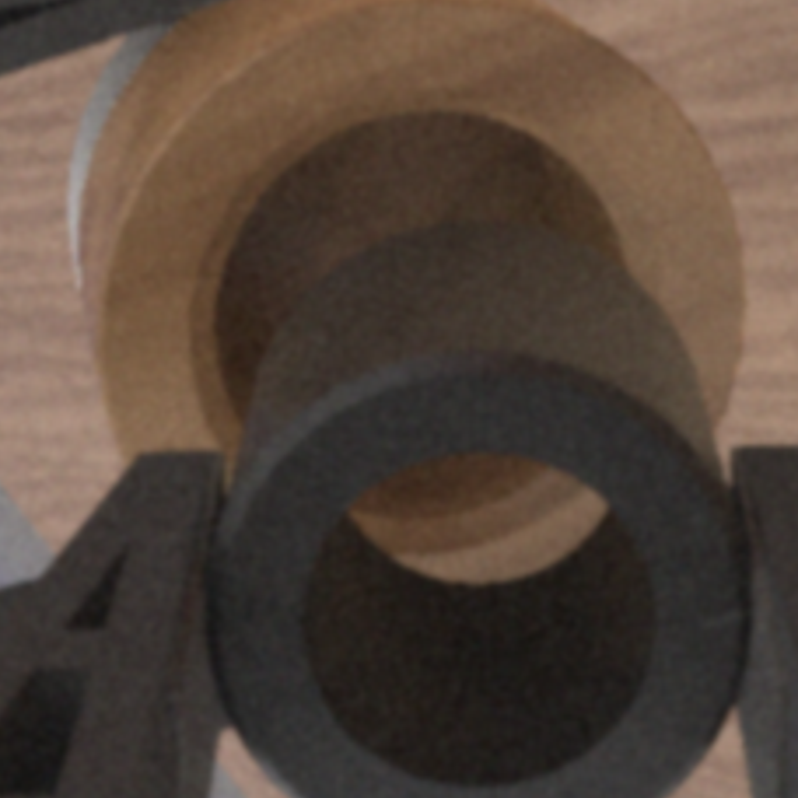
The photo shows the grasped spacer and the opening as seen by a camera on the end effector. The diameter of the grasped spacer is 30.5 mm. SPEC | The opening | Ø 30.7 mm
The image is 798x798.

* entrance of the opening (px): [431, 325]
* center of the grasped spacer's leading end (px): [477, 443]
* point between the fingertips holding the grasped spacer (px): [478, 548]
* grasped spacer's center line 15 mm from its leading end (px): [478, 529]

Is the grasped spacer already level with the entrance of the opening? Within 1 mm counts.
no
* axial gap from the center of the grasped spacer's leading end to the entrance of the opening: 14.8 mm
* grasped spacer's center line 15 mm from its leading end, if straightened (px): [529, 525]
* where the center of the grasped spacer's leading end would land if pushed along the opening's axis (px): [435, 374]

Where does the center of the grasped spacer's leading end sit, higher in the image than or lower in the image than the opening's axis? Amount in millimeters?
lower, 3.7 mm

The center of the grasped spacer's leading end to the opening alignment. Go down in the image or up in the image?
up

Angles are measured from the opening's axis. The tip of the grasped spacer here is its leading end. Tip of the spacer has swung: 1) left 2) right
2

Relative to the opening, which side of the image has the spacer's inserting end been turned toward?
Right
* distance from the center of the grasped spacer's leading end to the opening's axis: 3.7 mm
